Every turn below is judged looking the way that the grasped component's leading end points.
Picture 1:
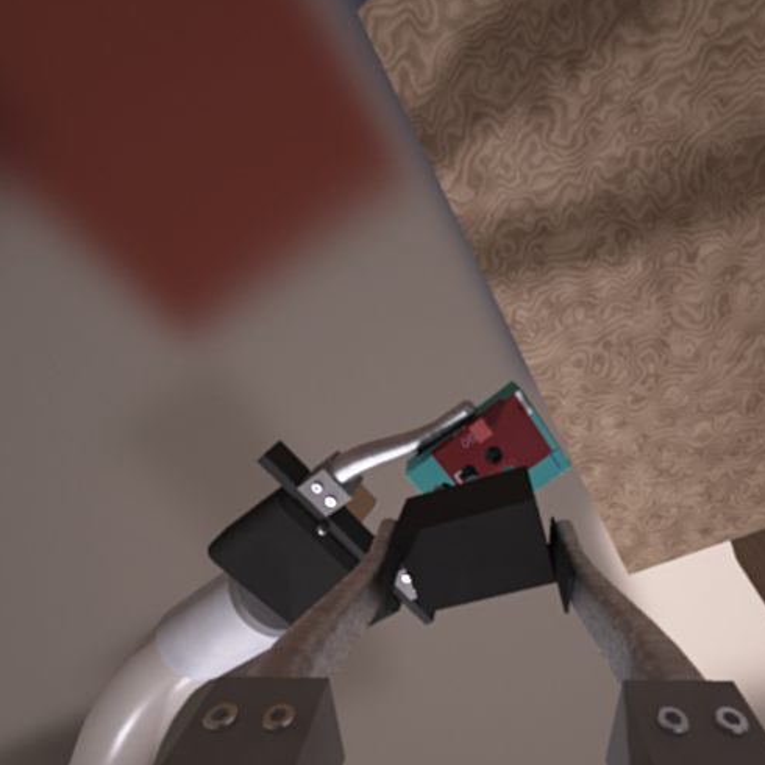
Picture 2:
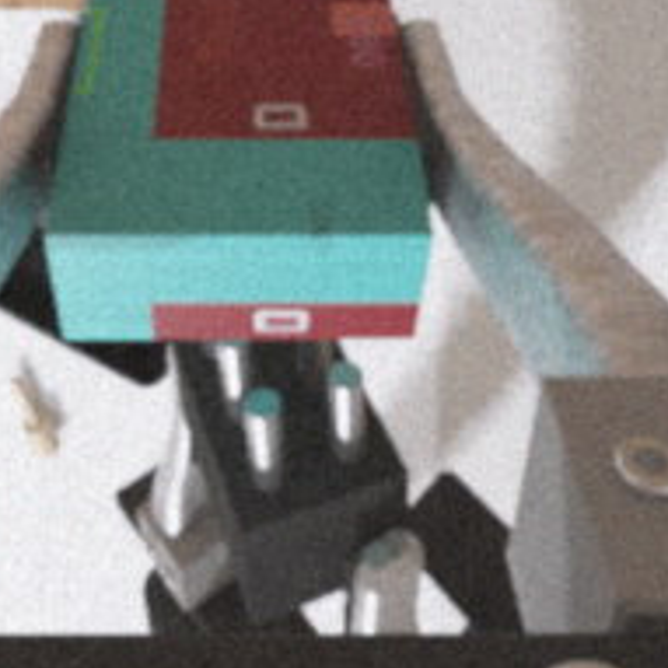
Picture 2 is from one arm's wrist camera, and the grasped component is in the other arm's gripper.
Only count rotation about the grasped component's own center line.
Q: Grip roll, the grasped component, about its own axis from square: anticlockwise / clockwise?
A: anticlockwise
